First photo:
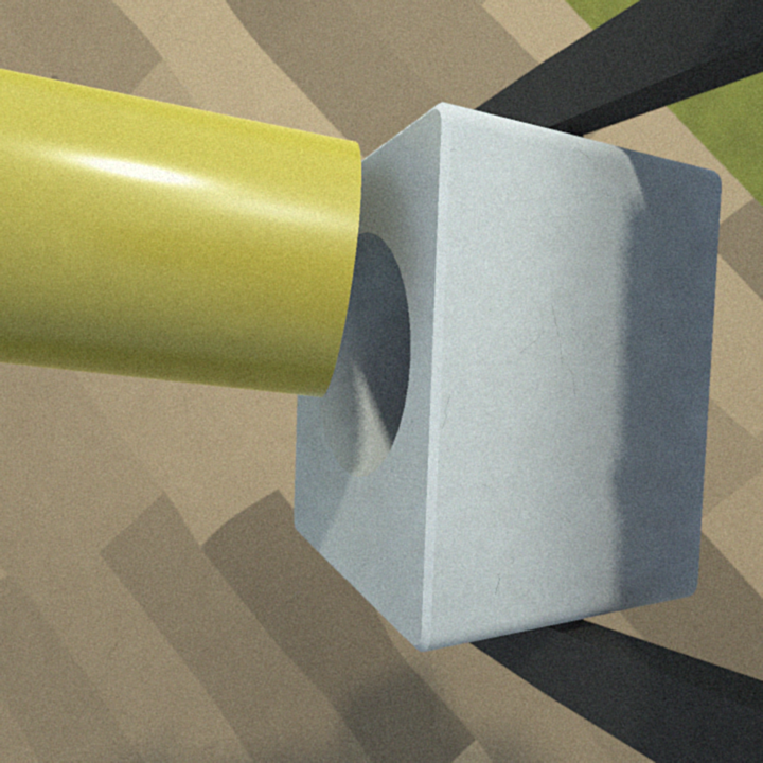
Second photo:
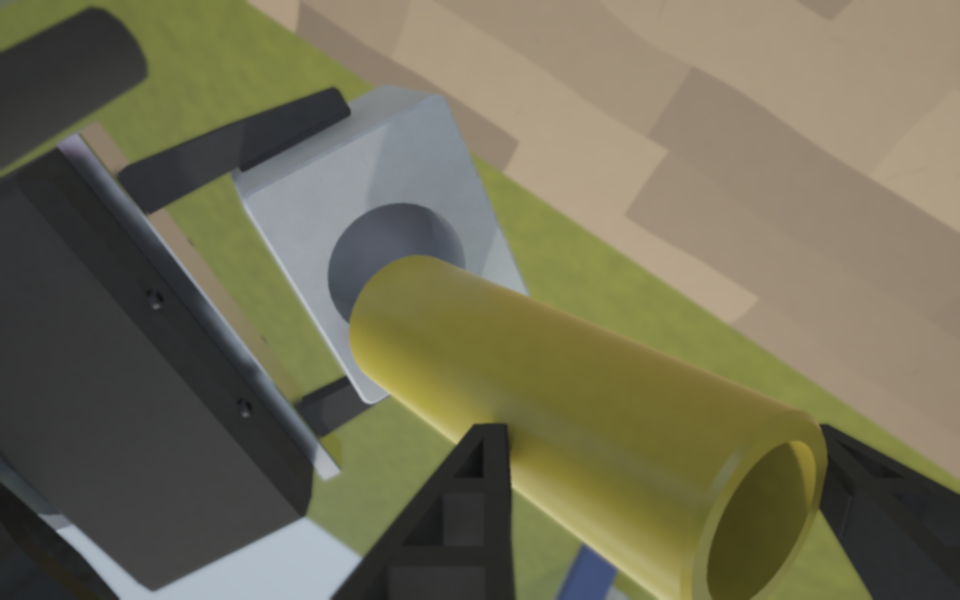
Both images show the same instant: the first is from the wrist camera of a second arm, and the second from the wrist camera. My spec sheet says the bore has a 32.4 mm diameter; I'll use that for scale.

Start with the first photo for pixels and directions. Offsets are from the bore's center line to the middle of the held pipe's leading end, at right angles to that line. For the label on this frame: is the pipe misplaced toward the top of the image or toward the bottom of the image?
Top
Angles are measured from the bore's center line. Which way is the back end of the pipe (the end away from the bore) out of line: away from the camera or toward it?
Away from the camera
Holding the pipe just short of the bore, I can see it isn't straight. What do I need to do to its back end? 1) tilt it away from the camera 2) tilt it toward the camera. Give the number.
2
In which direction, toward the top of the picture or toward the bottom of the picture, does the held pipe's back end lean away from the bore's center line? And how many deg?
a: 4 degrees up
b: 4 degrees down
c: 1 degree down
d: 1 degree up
a
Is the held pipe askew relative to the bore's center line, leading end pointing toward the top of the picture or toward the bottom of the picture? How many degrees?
4 degrees down
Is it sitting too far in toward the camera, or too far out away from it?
Too far in toward the camera
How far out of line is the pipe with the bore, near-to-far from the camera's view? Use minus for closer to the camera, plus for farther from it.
-2.4 mm
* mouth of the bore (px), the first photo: [354, 355]
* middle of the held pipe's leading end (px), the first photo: [334, 273]
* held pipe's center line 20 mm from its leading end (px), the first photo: [168, 248]
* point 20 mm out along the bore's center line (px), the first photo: [200, 350]
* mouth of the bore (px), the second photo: [399, 273]
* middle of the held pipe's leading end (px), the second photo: [411, 322]
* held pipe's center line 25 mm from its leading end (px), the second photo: [475, 359]
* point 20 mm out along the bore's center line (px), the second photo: [426, 301]
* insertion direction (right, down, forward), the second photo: [-0.38, -0.32, 0.87]
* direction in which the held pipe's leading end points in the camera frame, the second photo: [-0.59, -0.27, 0.76]
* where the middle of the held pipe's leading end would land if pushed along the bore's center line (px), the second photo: [406, 315]
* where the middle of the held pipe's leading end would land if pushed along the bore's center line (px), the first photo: [366, 277]
